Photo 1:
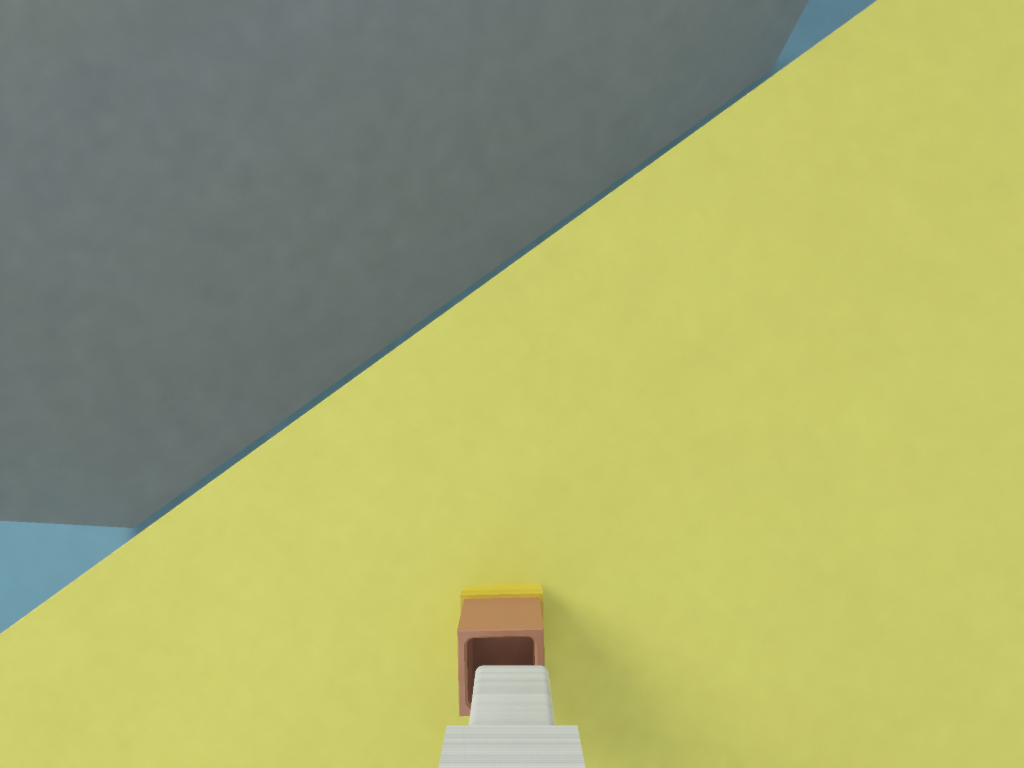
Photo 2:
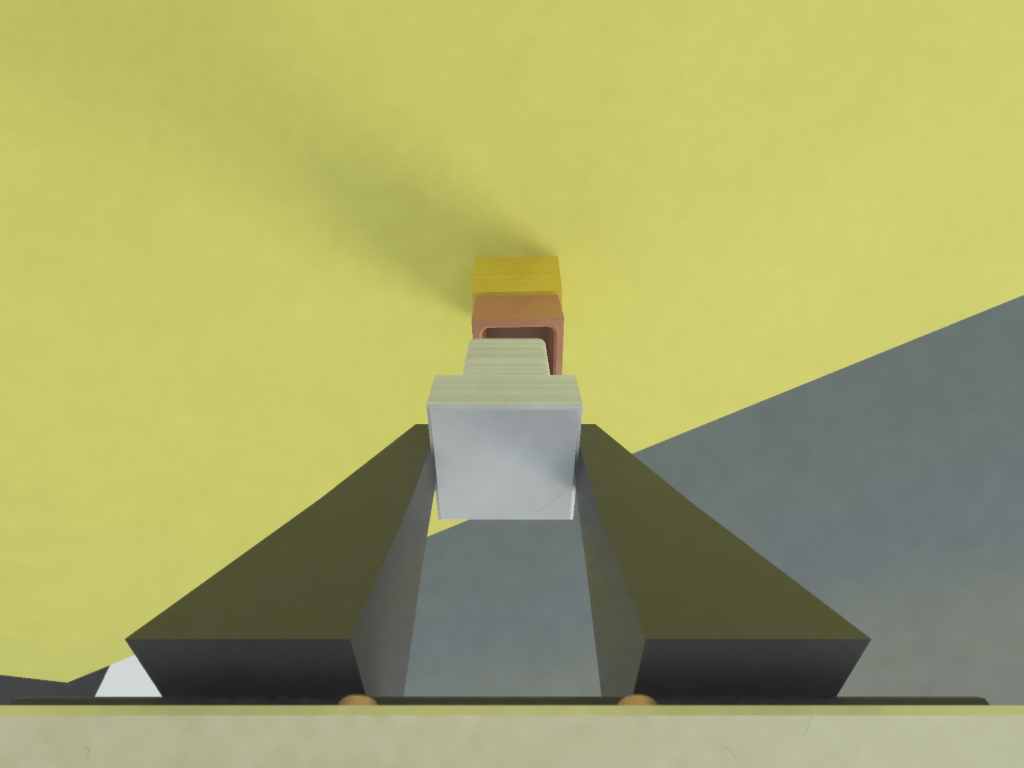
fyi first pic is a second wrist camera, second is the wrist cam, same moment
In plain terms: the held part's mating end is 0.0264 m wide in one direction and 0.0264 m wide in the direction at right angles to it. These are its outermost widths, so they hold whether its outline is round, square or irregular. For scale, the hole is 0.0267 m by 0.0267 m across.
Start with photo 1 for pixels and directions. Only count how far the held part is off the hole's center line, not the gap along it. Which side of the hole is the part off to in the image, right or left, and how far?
Right, 4 mm
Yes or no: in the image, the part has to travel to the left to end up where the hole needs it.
Yes
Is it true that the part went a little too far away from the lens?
Yes
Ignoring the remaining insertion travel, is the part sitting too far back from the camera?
Yes.
